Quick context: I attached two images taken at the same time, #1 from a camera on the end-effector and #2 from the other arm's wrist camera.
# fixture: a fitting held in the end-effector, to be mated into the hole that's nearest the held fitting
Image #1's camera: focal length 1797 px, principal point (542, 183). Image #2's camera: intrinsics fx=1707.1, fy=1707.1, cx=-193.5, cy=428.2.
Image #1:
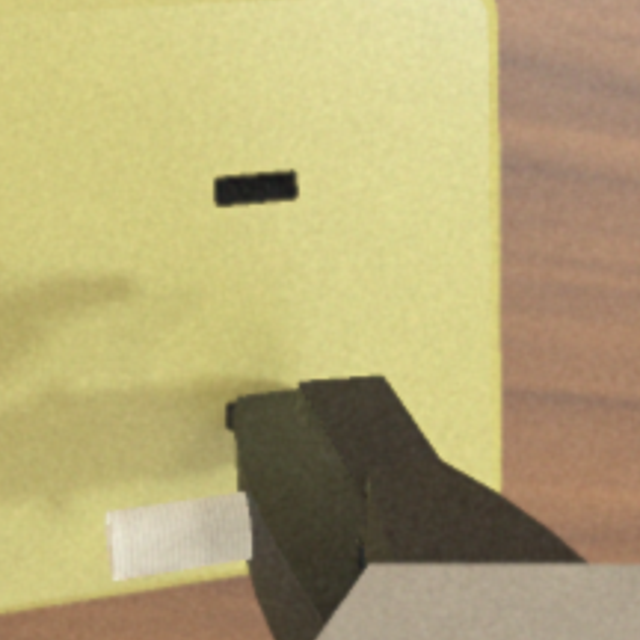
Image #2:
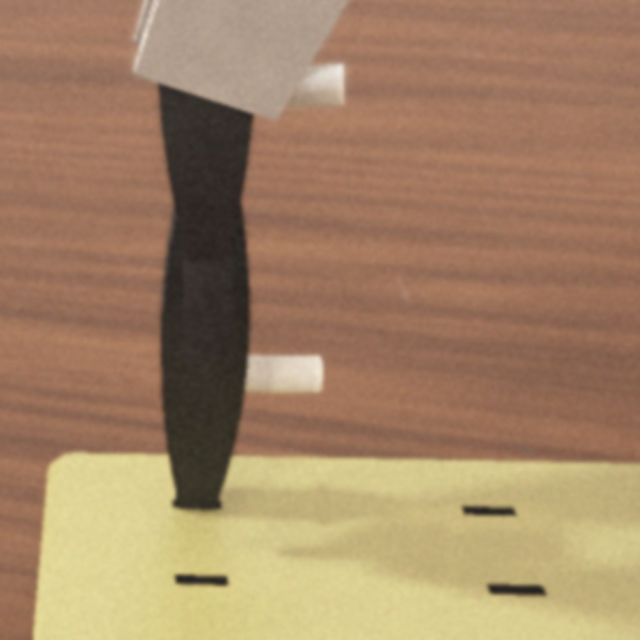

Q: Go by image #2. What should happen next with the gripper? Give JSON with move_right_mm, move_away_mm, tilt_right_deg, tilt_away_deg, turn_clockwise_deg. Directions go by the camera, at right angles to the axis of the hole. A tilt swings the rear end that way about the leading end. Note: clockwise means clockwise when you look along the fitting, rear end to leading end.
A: {"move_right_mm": 0.2, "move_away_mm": -5.1, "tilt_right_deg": 2, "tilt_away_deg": -5, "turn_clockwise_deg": -4}
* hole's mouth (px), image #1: (256, 188)
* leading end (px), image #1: (339, 389)
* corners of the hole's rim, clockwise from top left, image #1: (212, 176), (297, 168), (299, 200), (214, 208)
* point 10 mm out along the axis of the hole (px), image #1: (289, 232)
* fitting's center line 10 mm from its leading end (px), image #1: (396, 480)
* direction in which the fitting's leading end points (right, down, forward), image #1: [-0.37, -0.34, 0.87]
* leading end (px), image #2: (208, 362)
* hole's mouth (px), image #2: (201, 580)
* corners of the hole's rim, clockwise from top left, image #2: (174, 573), (228, 575), (229, 586), (174, 584)
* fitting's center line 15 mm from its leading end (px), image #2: (208, 213)
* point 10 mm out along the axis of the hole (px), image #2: (205, 494)
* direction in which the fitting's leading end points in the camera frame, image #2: [0.09, 0.92, 0.38]
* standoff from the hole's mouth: 22 mm
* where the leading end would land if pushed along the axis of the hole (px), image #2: (200, 552)
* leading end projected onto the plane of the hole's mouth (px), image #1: (259, 266)
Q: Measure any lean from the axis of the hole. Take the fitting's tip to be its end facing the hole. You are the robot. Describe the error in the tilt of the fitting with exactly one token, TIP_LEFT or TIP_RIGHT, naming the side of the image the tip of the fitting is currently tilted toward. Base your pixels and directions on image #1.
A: TIP_LEFT
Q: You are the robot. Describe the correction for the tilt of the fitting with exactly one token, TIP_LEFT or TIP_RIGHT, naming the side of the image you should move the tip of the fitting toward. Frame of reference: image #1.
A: TIP_RIGHT
